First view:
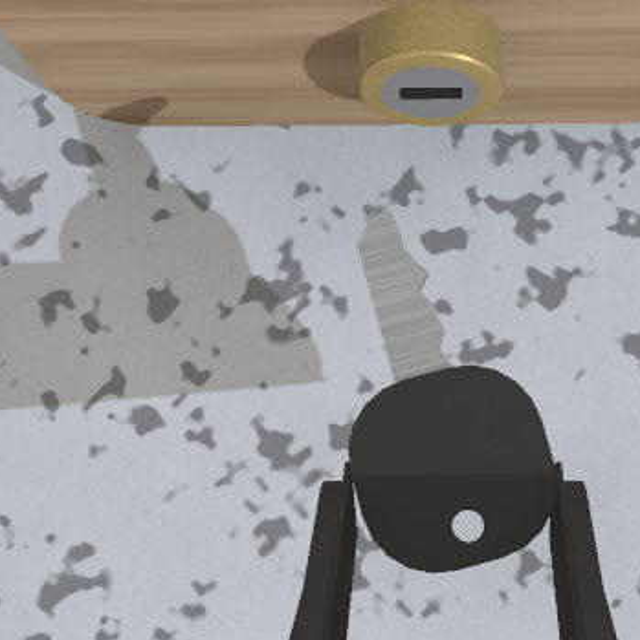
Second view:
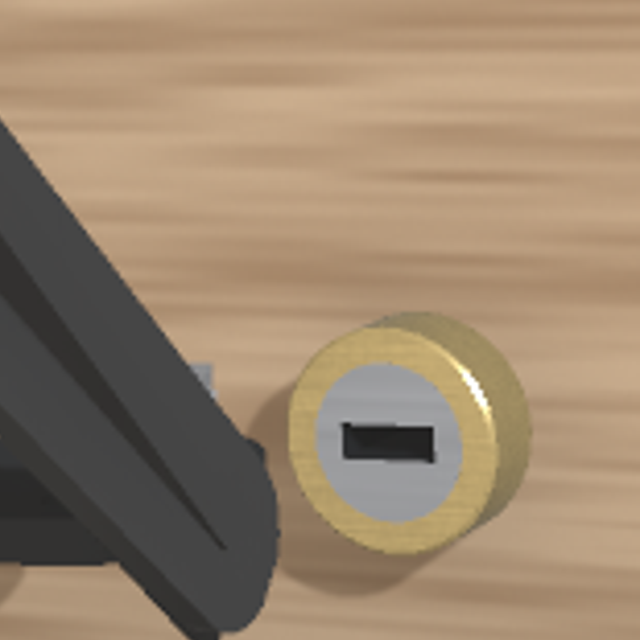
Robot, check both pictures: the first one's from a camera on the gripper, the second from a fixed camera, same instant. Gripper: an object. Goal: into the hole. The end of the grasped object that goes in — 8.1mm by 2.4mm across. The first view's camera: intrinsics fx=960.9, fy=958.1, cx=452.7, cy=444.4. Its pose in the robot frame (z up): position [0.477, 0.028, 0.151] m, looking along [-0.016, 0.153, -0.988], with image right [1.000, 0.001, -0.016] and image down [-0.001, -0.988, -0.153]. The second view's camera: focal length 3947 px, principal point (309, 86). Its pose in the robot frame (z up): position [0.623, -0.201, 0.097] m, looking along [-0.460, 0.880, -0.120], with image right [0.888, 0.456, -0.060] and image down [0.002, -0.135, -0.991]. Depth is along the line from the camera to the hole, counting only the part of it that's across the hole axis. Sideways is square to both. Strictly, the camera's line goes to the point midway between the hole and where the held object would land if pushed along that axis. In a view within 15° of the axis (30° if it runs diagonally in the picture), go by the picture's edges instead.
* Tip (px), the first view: (382, 216)
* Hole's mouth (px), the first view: (431, 93)
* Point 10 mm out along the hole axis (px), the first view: (430, 160)
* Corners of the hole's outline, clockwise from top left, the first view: (398, 87), (462, 87), (462, 98), (400, 99)
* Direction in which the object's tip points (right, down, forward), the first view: [-0.27, -0.96, 0.10]
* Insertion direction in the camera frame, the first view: [0.00, -0.99, 0.15]
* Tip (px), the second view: (197, 377)
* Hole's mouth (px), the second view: (388, 442)
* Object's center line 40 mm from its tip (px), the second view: (72, 518)
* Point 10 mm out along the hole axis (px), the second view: (336, 468)
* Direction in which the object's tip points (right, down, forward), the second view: [0.20, -0.19, 0.96]
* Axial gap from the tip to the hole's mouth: 22 mm
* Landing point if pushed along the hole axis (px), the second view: (322, 325)
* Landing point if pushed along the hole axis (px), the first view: (384, 53)
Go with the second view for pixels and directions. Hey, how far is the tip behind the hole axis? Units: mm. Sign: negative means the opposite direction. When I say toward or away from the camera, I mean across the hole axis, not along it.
1
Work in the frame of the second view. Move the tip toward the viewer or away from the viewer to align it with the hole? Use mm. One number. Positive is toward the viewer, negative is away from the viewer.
1
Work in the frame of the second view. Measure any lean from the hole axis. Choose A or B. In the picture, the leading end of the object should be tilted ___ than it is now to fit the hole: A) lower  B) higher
A
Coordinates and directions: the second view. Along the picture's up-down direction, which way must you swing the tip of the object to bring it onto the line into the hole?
Downward
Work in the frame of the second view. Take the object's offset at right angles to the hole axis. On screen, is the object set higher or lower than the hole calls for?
higher
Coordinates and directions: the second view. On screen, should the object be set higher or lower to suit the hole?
lower
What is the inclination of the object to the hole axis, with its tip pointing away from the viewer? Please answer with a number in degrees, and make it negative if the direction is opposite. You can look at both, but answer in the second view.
13
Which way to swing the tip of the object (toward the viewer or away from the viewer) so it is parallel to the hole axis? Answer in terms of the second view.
Toward
